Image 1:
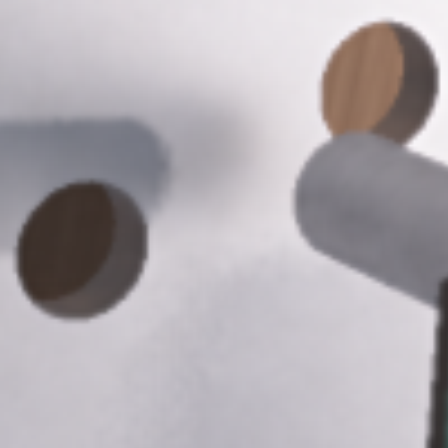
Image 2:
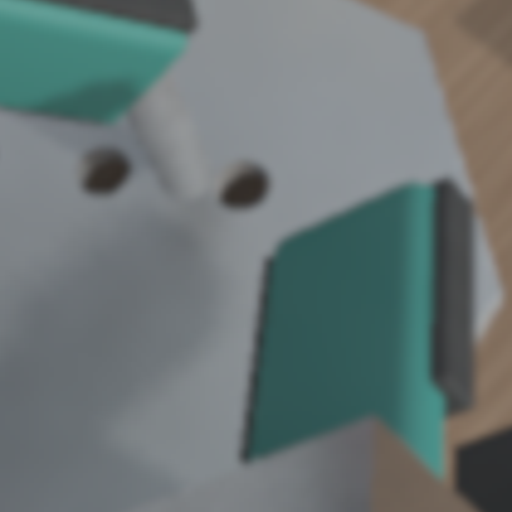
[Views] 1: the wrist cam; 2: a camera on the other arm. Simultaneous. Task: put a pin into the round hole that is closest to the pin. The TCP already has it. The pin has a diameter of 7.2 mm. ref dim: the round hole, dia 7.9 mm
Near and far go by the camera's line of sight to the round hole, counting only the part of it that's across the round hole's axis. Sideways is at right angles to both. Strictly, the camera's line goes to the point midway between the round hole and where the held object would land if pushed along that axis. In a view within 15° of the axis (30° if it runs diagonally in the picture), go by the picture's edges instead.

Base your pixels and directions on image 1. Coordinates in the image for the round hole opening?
(380, 88)
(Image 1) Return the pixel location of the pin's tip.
(352, 196)
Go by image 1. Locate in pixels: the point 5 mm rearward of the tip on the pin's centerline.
(395, 215)
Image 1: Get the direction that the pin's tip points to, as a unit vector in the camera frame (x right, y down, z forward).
[-0.56, -0.23, 0.79]
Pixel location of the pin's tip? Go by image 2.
(186, 177)
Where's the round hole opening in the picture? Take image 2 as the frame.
(242, 185)
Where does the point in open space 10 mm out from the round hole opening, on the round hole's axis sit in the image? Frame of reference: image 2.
(228, 151)
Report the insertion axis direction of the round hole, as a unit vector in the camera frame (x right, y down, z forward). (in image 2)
[0.05, 0.37, 0.93]
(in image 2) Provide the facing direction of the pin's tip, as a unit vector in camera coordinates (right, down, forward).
[0.07, 0.41, 0.91]
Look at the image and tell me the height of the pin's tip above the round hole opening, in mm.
5.5 mm
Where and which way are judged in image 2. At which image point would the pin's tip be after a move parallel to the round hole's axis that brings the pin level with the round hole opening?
(195, 195)
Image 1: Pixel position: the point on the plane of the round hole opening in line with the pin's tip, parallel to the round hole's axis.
(302, 172)
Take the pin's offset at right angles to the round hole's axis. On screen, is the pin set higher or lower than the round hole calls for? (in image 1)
lower
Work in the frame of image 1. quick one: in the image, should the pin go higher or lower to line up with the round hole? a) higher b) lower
a
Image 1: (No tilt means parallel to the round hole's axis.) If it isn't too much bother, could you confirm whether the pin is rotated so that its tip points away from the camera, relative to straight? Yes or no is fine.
Yes
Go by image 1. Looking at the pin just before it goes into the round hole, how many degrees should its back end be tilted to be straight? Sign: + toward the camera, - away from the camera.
-3°
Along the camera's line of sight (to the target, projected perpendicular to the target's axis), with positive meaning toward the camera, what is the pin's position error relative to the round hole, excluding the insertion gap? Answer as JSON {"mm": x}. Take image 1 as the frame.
{"mm": 2.5}
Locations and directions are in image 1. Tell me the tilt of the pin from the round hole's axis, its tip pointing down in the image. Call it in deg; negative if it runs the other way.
1
